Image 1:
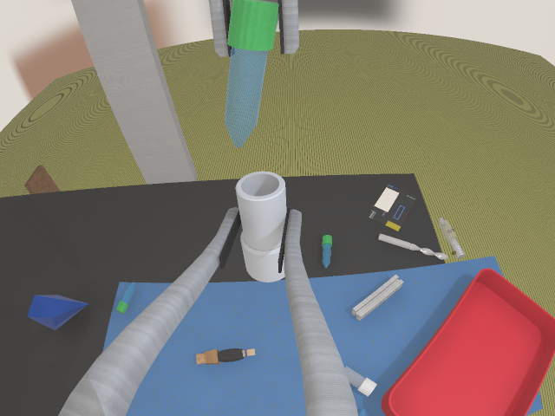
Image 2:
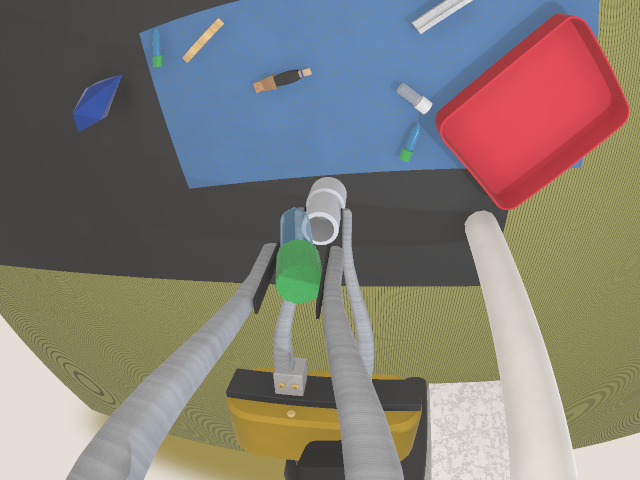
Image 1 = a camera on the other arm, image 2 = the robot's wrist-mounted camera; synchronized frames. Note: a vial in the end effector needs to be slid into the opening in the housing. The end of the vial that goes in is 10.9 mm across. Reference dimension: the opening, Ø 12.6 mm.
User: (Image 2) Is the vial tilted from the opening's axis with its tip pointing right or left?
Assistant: left
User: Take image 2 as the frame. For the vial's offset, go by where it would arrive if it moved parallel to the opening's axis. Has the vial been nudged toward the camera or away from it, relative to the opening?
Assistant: Toward it
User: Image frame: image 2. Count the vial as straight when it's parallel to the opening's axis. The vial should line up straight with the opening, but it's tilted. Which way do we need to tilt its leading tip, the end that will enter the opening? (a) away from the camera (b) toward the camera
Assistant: b
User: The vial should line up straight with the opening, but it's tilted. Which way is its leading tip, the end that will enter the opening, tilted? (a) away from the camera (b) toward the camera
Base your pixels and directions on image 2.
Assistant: a
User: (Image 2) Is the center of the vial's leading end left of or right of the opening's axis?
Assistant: left
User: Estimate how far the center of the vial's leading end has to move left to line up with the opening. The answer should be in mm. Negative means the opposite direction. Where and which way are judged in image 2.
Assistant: -12.6
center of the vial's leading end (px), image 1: (238, 145)
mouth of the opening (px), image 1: (260, 184)
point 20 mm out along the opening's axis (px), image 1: (254, 129)
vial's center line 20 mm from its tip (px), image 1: (244, 92)
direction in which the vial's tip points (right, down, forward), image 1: [-0.16, 0.74, 0.65]
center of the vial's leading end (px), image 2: (294, 210)
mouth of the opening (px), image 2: (319, 229)
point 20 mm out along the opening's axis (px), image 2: (313, 253)
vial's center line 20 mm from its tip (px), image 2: (295, 234)
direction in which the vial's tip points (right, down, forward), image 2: [-0.10, -0.49, 0.87]
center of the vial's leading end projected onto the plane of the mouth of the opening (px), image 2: (297, 202)
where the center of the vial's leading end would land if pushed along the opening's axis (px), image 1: (240, 164)
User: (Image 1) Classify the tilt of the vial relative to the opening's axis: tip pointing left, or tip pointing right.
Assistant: left
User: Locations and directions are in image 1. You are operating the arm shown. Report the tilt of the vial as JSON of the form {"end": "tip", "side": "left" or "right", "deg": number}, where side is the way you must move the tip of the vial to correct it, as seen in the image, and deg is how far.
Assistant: {"end": "tip", "side": "right", "deg": 12}
